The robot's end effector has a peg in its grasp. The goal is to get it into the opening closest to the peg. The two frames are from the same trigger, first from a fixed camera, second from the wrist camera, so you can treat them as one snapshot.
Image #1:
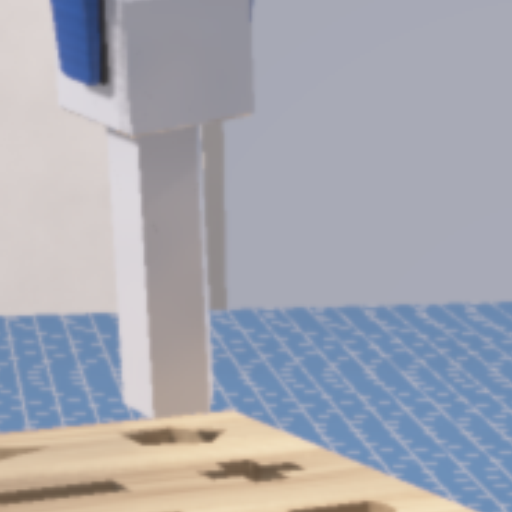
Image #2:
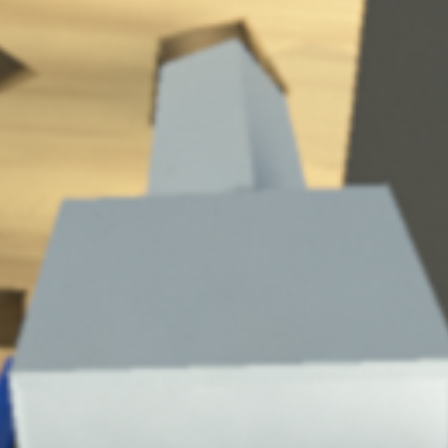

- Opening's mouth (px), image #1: (173, 434)
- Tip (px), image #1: (172, 402)
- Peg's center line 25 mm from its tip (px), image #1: (167, 313)
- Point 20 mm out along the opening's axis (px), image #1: (171, 361)
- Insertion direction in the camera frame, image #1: [-0.01, 0.98, 0.20]
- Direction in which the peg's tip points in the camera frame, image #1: [-0.01, 0.92, 0.38]
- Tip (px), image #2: (218, 100)
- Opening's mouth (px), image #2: (215, 87)
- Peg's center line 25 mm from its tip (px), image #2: (220, 150)
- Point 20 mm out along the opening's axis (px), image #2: (229, 106)
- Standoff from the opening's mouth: 9.1 mm
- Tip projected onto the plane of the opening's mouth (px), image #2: (212, 91)
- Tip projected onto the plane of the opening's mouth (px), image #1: (173, 435)
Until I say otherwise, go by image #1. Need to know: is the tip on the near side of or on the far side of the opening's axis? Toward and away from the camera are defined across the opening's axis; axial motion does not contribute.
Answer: Near side
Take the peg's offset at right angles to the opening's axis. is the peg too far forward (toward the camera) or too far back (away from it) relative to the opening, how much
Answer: too far forward, 1.1 mm
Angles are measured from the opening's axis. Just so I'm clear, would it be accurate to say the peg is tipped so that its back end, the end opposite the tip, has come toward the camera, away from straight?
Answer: Yes
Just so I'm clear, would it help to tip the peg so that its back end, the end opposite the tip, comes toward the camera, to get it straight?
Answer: No
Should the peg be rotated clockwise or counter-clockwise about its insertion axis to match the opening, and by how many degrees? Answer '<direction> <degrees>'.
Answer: clockwise 9
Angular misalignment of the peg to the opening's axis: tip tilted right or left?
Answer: Right
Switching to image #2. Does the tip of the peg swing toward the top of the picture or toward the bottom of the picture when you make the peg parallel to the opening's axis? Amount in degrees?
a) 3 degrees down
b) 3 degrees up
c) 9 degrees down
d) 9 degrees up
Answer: c
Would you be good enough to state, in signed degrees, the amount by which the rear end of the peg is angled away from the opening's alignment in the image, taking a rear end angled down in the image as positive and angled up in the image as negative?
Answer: +9°
